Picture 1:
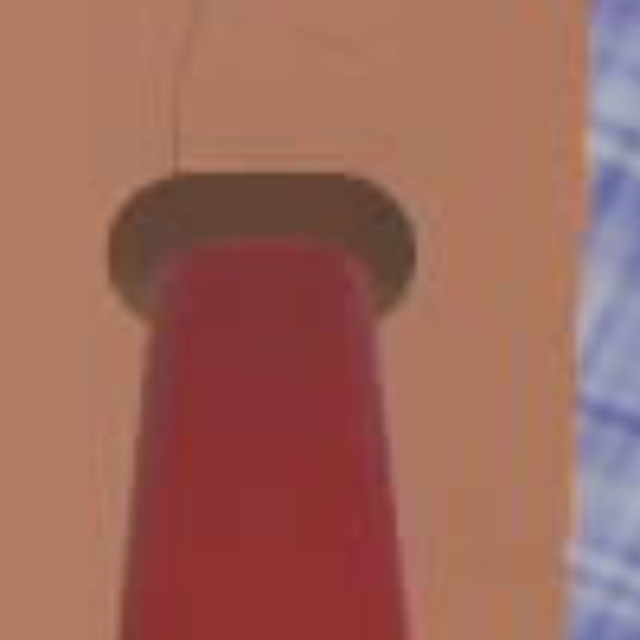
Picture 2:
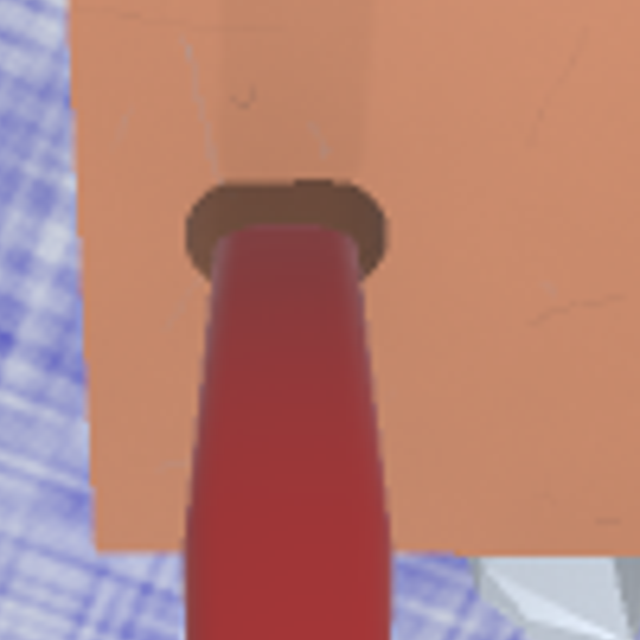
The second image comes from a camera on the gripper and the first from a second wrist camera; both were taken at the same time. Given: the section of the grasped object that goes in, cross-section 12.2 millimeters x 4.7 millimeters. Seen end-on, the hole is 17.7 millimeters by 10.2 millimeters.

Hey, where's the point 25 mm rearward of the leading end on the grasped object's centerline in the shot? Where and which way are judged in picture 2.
(286,367)
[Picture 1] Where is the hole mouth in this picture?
(261,255)
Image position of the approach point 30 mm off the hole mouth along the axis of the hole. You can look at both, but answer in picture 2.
(286,394)
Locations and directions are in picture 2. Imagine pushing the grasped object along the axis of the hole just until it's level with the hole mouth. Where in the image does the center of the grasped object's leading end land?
(286,236)
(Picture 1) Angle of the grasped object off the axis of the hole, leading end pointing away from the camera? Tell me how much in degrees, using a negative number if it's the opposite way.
0
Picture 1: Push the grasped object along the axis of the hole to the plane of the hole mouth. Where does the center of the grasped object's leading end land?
(261,255)
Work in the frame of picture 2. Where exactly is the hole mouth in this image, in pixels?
(286,236)
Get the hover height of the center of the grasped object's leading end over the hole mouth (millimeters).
1
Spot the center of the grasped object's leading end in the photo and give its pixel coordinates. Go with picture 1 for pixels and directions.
(261,260)
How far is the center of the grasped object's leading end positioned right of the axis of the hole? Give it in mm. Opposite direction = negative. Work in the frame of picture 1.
0
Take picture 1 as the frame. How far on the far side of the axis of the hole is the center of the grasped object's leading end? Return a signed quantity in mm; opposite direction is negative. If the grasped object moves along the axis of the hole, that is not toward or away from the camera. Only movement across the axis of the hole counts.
0
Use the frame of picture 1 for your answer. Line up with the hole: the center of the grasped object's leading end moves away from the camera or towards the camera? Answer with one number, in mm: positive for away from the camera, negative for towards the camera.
0
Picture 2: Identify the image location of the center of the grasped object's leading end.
(286,239)
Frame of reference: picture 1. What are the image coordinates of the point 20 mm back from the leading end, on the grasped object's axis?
(261,418)
